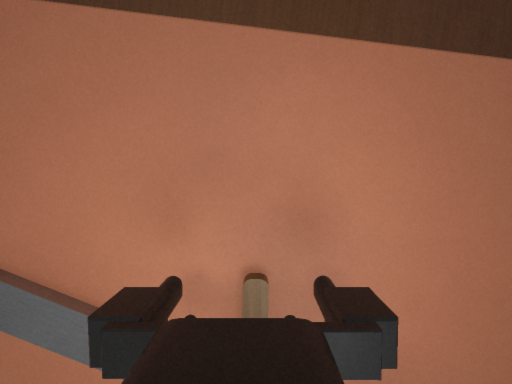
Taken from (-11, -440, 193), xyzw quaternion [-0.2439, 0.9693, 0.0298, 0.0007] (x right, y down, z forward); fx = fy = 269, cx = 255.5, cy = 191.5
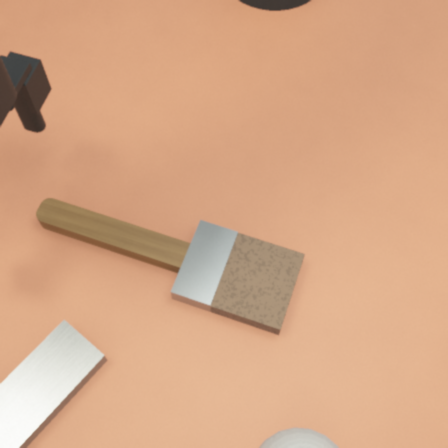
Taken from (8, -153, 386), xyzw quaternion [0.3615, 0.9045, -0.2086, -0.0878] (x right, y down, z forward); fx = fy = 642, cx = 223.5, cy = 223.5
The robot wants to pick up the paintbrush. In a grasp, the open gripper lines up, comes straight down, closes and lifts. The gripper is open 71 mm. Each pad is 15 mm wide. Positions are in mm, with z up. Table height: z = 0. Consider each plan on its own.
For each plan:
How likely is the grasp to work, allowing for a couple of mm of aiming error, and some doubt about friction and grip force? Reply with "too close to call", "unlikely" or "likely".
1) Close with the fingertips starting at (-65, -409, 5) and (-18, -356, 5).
unlikely
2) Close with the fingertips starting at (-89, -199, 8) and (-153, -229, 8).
unlikely
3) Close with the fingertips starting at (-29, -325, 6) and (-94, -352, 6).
likely
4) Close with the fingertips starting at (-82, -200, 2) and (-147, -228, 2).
unlikely
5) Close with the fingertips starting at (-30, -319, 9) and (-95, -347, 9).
too close to call
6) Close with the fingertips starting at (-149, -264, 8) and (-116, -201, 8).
unlikely
